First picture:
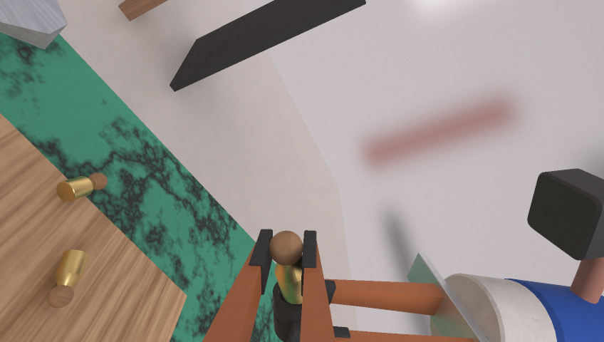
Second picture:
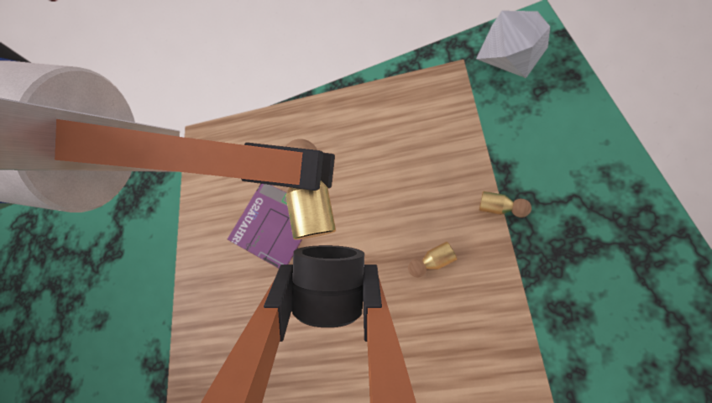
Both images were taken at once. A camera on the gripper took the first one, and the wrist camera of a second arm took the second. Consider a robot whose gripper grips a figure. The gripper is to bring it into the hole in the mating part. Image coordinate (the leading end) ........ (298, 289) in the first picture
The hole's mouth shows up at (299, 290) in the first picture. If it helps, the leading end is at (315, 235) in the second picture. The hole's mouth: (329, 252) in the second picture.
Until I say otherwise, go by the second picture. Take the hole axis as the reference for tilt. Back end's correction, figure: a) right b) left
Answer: a
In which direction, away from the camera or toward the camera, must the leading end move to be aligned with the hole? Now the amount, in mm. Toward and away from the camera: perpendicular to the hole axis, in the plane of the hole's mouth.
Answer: 1 mm toward
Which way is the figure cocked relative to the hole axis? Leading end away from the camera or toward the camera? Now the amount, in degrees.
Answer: 13 degrees toward
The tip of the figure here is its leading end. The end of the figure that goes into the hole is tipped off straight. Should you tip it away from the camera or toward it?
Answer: away
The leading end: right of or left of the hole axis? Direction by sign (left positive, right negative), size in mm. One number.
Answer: 6
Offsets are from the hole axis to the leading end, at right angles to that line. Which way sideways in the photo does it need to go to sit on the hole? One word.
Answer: right
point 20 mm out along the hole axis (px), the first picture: (299, 258)
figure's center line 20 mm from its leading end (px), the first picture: (290, 263)
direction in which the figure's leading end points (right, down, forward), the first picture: [0.17, 0.79, 0.58]
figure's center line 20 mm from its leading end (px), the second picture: (305, 185)
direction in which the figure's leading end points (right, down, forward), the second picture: [0.20, 0.97, -0.13]
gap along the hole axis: 6 mm
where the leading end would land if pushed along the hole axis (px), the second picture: (314, 251)
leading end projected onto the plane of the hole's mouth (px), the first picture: (298, 298)
